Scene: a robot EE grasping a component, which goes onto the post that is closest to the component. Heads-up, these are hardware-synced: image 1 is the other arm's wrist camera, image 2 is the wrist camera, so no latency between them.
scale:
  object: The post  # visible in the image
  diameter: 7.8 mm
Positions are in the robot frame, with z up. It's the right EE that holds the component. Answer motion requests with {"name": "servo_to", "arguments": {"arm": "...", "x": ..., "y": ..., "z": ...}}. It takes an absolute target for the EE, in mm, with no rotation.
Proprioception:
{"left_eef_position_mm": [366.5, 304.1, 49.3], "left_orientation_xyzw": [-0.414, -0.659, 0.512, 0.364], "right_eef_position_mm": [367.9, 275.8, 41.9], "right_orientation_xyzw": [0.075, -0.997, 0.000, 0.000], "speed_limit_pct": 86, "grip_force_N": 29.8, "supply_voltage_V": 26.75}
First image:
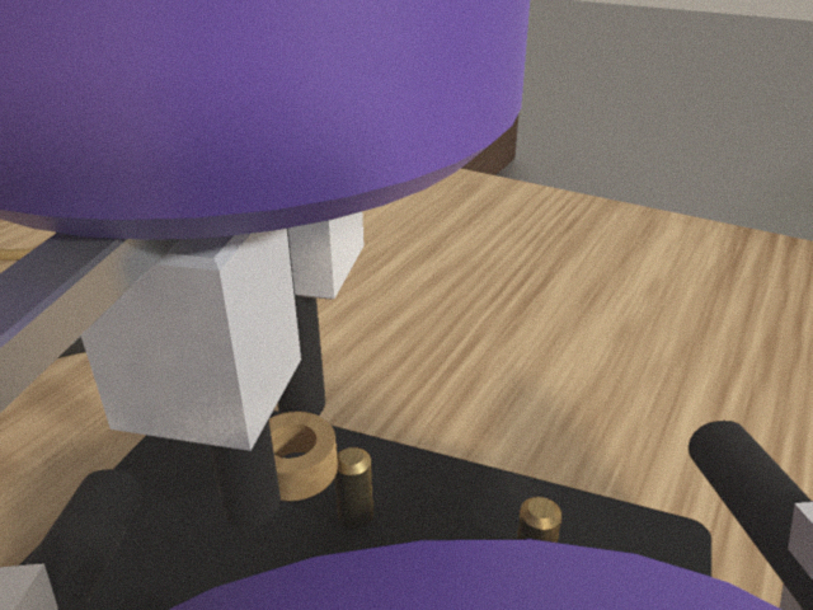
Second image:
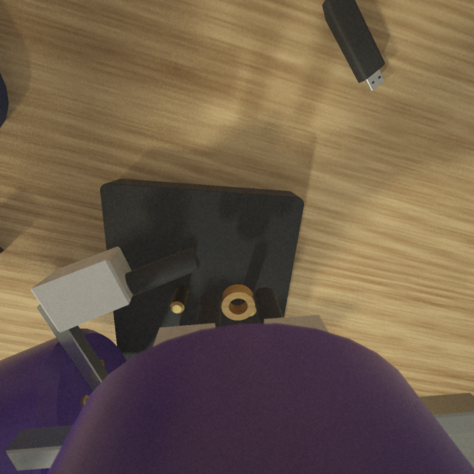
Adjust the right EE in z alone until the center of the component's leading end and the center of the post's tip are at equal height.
{"name": "servo_to", "arguments": {"arm": "right", "x": 367.9, "y": 275.8, "z": 41.8}}
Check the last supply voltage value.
26.75 V
